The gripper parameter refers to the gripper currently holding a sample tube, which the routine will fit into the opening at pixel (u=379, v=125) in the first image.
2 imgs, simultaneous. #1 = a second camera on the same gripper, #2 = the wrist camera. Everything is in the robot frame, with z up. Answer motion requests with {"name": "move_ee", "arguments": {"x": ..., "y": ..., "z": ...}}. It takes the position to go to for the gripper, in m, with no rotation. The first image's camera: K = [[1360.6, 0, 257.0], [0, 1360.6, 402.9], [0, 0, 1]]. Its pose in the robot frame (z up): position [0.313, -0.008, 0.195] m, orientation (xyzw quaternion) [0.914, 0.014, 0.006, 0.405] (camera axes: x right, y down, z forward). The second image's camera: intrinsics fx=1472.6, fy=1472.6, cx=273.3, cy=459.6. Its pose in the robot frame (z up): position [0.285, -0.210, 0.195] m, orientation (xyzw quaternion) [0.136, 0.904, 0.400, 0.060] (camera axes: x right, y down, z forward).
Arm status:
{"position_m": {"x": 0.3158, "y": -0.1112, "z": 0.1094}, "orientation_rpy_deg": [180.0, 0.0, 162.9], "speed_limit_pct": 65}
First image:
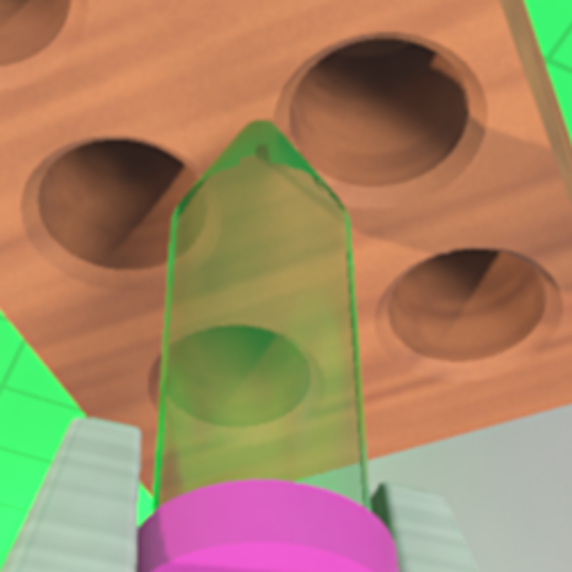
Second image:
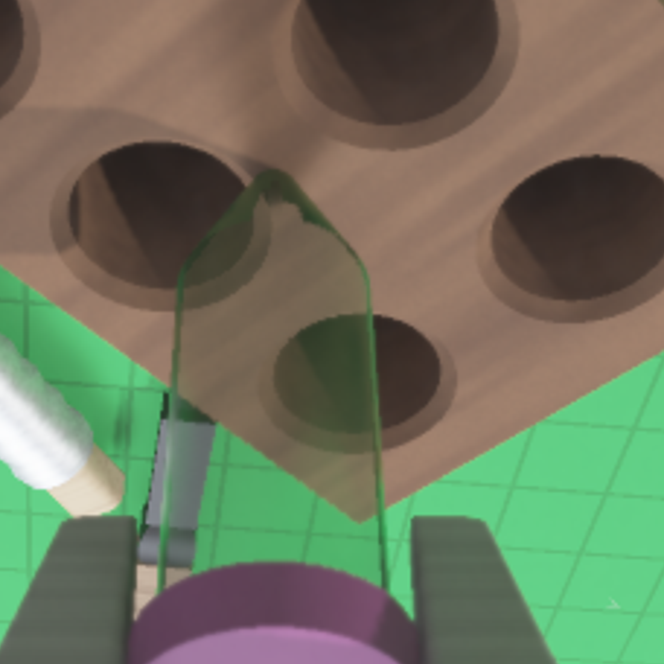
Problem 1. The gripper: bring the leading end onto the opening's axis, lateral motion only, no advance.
{"name": "move_ee", "arguments": {"x": 0.3304, "y": -0.1092, "z": 0.1094}}

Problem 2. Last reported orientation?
[180.0, 0.0, 162.9]

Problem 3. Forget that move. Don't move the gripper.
{"name": "move_ee", "arguments": {"x": 0.3158, "y": -0.1112, "z": 0.1094}}
